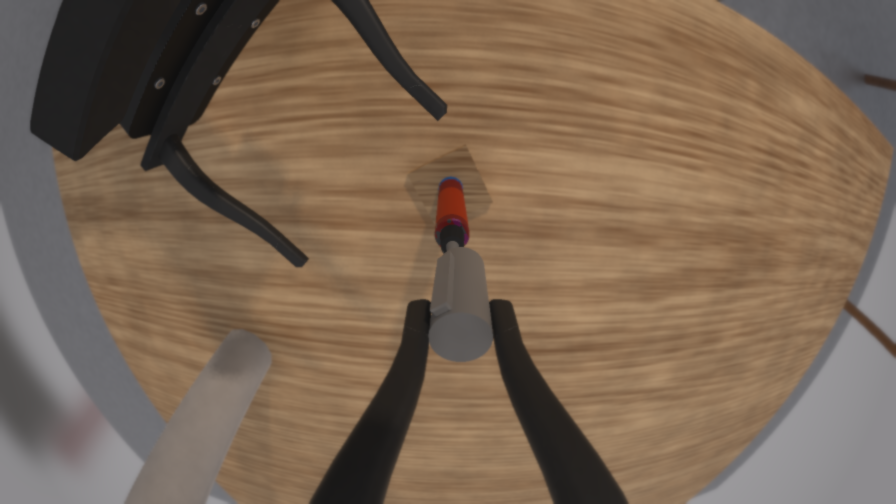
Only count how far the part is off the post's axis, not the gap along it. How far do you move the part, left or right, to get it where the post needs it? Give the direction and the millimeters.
2.9 mm left
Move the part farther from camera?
Yes
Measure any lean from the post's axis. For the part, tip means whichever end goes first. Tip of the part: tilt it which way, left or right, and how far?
2° to the left
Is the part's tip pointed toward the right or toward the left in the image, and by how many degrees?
Toward the right, 2°
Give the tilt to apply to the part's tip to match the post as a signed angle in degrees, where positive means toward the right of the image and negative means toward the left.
-2°
